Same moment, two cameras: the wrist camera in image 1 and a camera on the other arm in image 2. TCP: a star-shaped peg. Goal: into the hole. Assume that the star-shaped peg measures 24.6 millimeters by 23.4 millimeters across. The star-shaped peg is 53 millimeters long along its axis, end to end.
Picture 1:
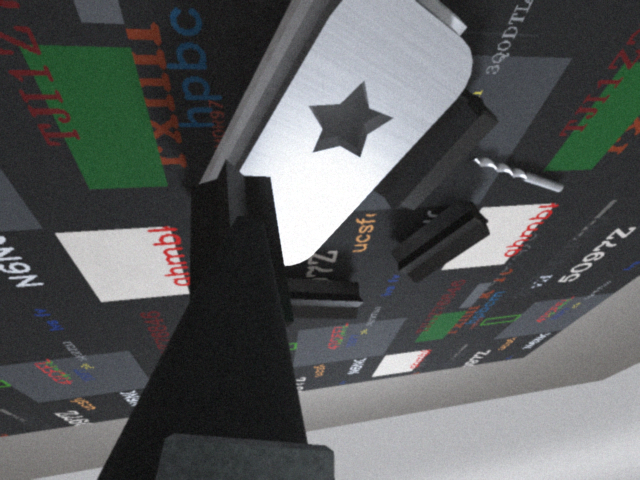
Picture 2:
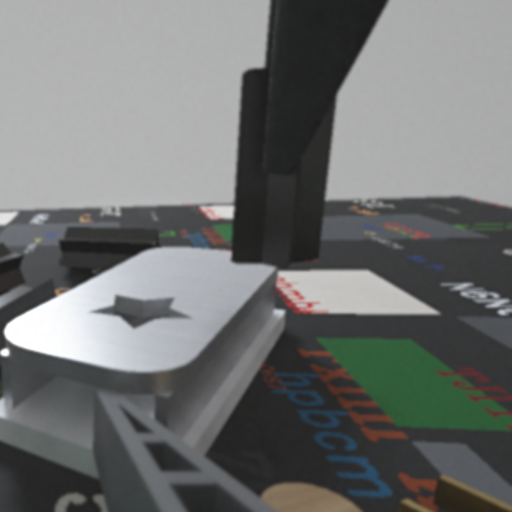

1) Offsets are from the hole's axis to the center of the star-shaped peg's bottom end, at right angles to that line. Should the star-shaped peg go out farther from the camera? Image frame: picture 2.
No

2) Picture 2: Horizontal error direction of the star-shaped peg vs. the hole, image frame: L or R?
R
